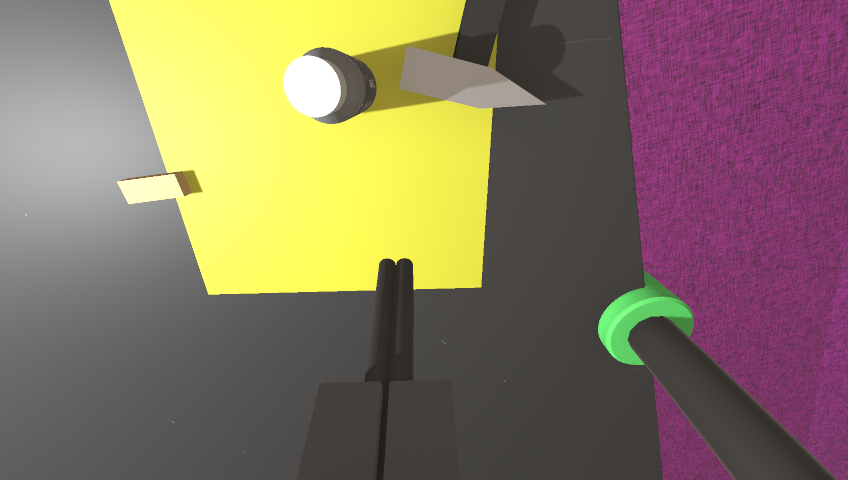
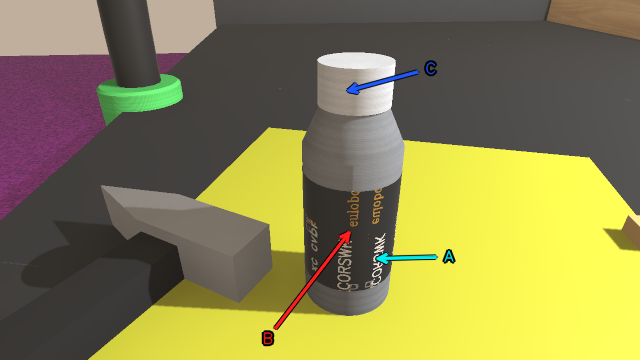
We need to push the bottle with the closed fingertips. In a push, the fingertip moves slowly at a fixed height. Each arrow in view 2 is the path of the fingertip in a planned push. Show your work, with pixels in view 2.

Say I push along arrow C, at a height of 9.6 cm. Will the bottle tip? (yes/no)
Center of mass: (350, 200)
Path: (416, 72) to (348, 90)
The push is 9.6 cm up, and the edge of the base is 2.0 cm past the center of mass.
Tipping takes table friction over about 0.2, and most tables have more.
Answer: yes
